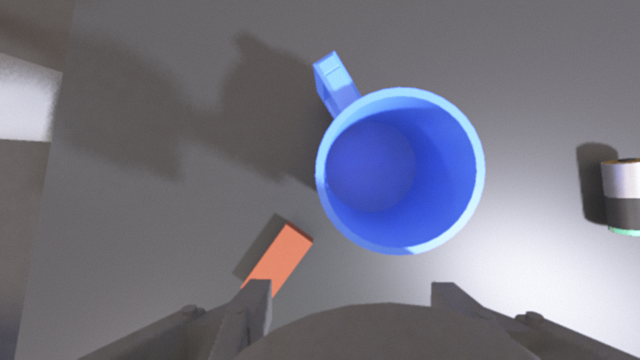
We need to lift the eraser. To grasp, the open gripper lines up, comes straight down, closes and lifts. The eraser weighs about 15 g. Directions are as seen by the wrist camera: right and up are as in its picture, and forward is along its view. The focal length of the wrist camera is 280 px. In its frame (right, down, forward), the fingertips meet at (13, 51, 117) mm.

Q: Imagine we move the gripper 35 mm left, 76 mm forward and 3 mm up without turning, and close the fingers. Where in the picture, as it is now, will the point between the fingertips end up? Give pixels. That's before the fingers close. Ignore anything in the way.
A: (288, 249)

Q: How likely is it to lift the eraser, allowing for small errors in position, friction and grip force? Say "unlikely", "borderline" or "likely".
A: unlikely

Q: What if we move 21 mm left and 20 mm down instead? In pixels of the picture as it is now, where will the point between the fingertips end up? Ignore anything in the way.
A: (299, 350)

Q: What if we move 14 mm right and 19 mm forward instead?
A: (375, 284)

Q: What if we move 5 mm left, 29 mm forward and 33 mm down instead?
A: (335, 340)

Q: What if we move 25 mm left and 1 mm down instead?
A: (290, 304)

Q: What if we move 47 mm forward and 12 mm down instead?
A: (341, 286)

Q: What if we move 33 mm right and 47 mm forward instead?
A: (398, 266)

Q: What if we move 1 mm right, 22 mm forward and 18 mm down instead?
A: (347, 318)

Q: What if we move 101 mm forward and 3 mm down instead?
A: (336, 248)
